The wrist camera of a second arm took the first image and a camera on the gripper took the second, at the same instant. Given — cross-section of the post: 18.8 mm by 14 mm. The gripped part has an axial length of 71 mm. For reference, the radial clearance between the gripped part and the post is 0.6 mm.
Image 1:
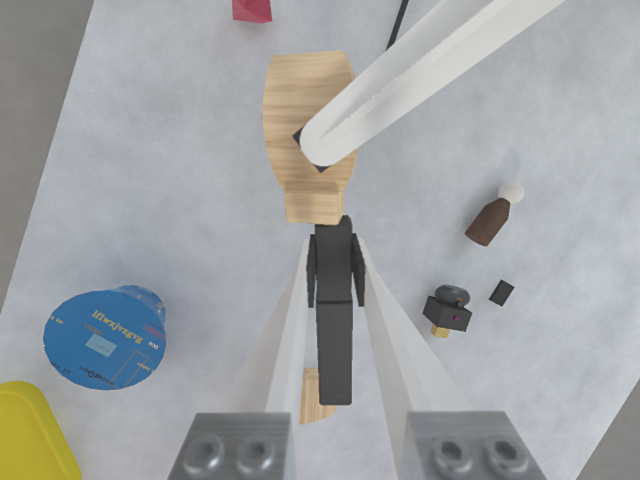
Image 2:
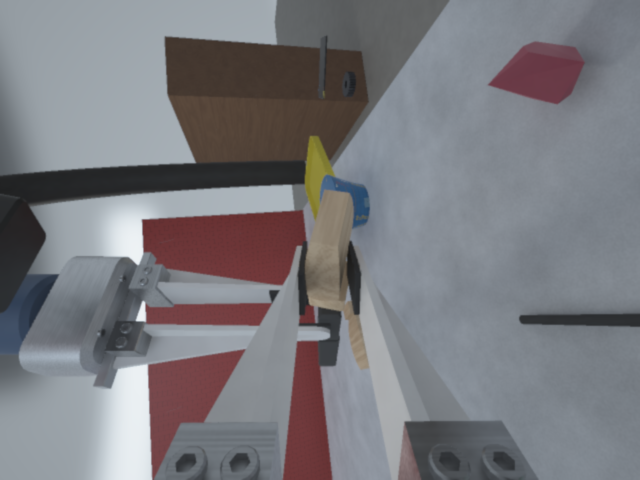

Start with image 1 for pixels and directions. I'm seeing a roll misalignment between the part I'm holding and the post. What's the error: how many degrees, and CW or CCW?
12° CW
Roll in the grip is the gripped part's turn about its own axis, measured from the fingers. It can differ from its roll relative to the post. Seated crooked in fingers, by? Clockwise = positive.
+12°
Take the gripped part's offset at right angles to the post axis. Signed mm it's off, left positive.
8 mm
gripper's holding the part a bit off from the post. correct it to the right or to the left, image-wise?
to the right
